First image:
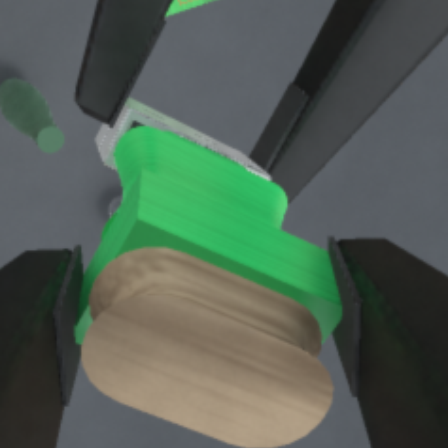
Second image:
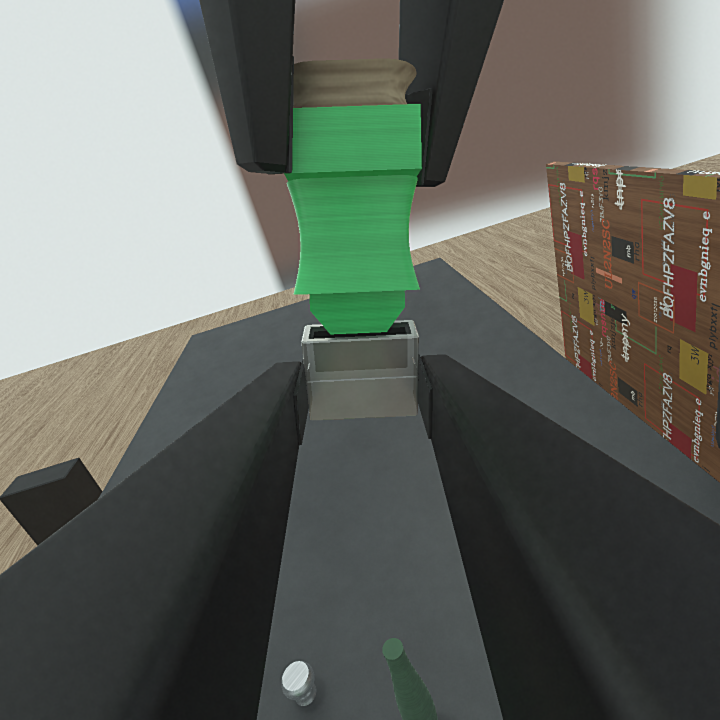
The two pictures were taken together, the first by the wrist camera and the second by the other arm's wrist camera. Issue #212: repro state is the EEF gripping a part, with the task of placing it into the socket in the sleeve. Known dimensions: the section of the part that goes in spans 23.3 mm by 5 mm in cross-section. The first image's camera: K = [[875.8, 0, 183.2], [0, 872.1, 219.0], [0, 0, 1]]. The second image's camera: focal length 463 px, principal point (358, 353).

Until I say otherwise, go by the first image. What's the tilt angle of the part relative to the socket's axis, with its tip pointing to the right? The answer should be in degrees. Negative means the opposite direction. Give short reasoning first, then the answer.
Tip at (200, 154)
50 mm back along its center line: (207, 326)
If it were straight, that would be at (271, 226)
The difference has a component of 58.2 px to the left
At about 7.68 px/mm, that's 58.2 / 7.68 = 7.6 mm
Its back end leans asin(7.6 / 50) = 9° that way, so its tip points to the right
Final answer: 9

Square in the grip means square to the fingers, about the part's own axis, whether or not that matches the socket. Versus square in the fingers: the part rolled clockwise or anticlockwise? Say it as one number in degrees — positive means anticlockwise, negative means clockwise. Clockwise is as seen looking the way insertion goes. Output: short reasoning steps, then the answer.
Across its tip, its midline runs from (165, 138) to (235, 169)
Square in the fingers, that would run from (161, 155) to (239, 152)
So it's rolled about 30° clockwise
Final answer: -30

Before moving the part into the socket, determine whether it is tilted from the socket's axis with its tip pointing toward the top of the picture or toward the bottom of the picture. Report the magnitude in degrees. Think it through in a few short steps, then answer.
Tip at (200, 154)
50 mm back along its center line: (207, 326)
If it were straight, that would be at (271, 226)
The difference has a component of 102.5 px toward the bottom of the picture
At about 7.42 px/mm, that's 102.5 / 7.42 = 13.8 mm
Its back end leans asin(13.8 / 50) = 16° that way, so its tip points toward the top of the picture
Final answer: Up, 16°

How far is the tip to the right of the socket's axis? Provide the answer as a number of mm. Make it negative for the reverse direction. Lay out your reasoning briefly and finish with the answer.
Tip at (200, 154), socket at (188, 170)
Gap along the axis ≈ 1.0 mm
Pushed straight in, it lands at (199, 153)
Its miss has a component of 10.9 px to the right
Scale that way ≈ 5.46 px/mm
Offset = 10.9 / 5.46 = 2.0 mm
Final answer: 2.0

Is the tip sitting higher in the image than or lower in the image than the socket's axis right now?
Higher

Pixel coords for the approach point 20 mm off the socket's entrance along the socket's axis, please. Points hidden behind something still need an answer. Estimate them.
(209, 195)

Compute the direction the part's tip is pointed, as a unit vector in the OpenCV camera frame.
[0.00, -0.51, 0.86]

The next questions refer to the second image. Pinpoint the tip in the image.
(358, 332)

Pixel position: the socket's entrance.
(359, 330)

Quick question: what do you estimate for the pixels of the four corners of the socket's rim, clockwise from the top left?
(314, 327), (404, 323), (407, 332), (312, 337)

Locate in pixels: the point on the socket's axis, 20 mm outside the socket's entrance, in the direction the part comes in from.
(355, 254)

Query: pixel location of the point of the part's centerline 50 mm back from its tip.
(349, 122)

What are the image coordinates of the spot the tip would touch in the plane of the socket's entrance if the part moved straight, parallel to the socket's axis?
(358, 336)
